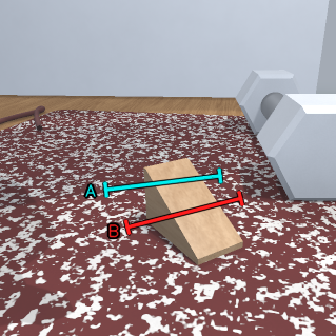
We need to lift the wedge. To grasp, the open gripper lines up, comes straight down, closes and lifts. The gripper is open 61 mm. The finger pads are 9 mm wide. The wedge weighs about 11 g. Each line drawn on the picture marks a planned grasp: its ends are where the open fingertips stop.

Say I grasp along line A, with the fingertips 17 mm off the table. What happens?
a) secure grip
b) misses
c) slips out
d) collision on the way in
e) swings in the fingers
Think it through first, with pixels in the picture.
Open fingertips: (105, 189) and (220, 175)
Way in: clear.
The fingers overlap it by 12 mm from their tips.
They meet a corner or a slope.
That's too steep for friction to hold.
Answer: c
